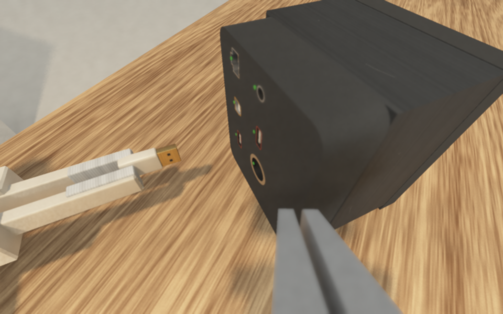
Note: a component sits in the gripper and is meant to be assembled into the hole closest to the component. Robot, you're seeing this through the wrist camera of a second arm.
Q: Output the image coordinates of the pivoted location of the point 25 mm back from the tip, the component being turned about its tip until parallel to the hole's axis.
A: [137, 165]
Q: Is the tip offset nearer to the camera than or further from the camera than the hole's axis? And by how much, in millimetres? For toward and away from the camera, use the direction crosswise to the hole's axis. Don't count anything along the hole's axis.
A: Hard to tell from this view: probably between 14.0 mm nearer and 2.0 mm nearer. A closer look or another angle would help.
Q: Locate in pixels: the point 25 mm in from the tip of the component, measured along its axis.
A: [137, 164]
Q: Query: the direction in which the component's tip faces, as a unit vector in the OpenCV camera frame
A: [0.92, -0.30, 0.24]
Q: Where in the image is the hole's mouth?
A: [239, 139]
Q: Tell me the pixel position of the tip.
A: [178, 152]
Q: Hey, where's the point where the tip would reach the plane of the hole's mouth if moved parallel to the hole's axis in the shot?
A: [239, 132]
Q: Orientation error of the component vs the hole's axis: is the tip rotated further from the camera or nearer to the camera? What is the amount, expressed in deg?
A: nearer, 1°
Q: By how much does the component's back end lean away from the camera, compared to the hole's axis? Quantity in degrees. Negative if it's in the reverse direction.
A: 1
